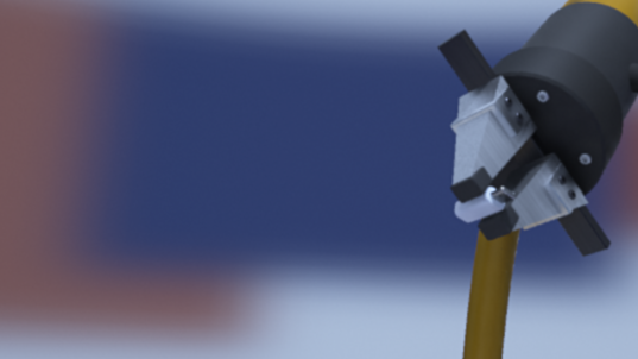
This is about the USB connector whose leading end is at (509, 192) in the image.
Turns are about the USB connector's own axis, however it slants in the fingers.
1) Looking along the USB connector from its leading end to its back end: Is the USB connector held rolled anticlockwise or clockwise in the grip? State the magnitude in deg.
anticlockwise, 28 degrees
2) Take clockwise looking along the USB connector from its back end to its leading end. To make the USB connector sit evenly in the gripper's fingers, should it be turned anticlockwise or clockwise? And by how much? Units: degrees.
anticlockwise, 28 degrees
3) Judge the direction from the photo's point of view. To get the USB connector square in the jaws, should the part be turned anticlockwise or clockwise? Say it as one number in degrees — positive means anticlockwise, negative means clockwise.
-28
